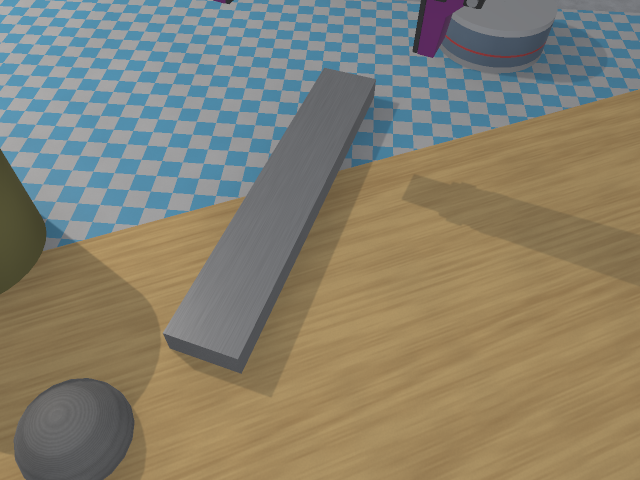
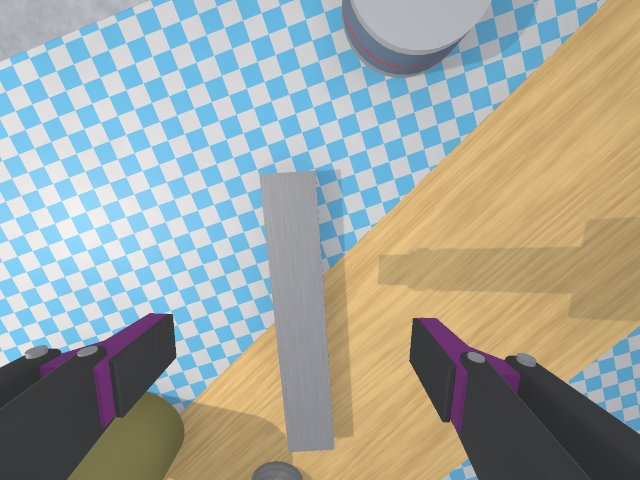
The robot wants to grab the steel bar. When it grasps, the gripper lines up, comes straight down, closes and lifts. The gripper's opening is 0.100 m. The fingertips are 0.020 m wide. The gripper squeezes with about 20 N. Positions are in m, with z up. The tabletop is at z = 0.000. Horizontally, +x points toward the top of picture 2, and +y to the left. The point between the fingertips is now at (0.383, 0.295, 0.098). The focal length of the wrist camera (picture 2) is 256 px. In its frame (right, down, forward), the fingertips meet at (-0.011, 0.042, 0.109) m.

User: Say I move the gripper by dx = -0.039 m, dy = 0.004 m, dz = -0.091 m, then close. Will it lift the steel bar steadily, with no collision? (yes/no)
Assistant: yes
